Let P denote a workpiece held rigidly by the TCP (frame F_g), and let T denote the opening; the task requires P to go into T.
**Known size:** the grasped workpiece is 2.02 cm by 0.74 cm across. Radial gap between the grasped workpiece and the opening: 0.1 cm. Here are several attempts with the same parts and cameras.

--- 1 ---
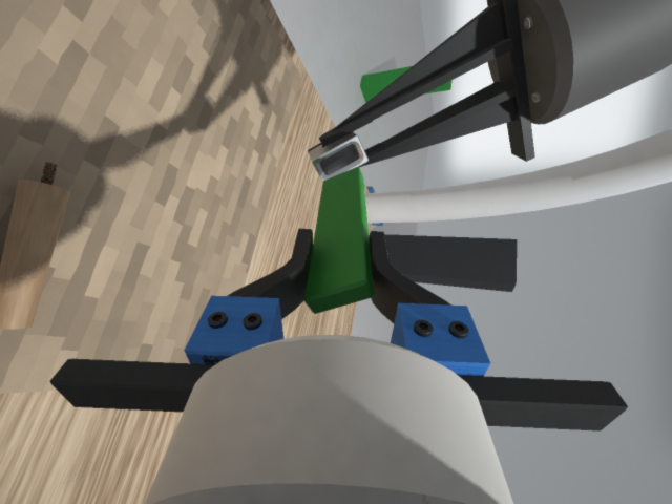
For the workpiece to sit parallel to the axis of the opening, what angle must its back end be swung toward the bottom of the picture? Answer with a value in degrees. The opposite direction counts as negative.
-6.2
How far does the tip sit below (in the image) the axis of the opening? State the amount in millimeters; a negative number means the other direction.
5.1
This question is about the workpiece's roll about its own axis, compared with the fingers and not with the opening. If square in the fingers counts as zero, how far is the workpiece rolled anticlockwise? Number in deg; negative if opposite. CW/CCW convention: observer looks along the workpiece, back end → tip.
25.7
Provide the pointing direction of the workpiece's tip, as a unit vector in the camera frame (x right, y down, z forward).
[0.03, -0.60, 0.80]
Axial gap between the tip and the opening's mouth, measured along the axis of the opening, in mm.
16.4 mm

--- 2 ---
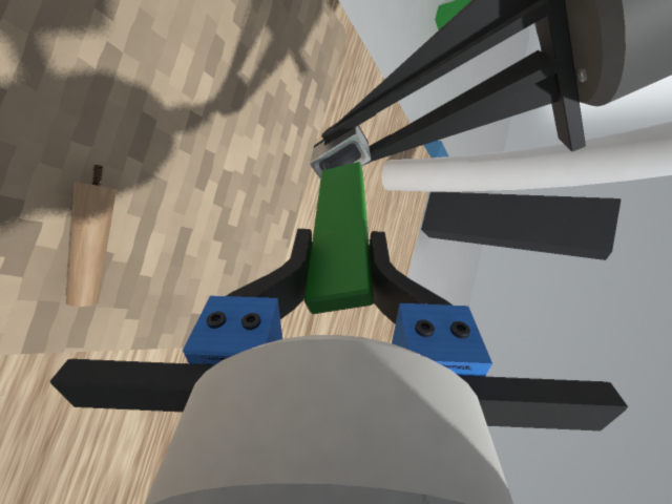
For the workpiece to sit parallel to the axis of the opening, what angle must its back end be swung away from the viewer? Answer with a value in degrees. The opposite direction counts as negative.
-2.2
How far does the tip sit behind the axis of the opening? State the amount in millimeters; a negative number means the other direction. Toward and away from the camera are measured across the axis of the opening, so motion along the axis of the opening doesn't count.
2.5
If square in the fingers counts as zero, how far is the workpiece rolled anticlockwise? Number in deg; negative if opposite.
16.7
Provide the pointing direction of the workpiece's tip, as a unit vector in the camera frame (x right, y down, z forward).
[0.03, -0.66, 0.75]
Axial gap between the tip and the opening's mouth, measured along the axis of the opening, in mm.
6.4 mm
